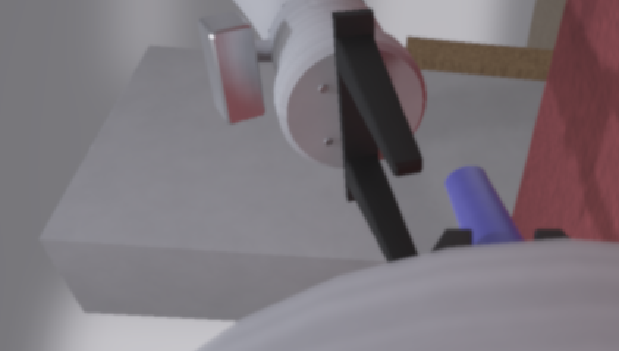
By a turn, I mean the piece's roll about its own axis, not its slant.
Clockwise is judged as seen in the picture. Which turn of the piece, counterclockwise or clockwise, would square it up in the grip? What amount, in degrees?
Clockwise, 17 degrees
